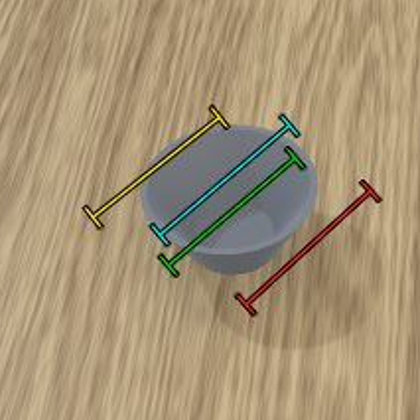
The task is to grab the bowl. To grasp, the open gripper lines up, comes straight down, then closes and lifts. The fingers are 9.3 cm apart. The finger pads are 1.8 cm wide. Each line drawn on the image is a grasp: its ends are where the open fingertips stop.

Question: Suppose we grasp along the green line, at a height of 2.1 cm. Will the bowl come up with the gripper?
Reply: Yes.
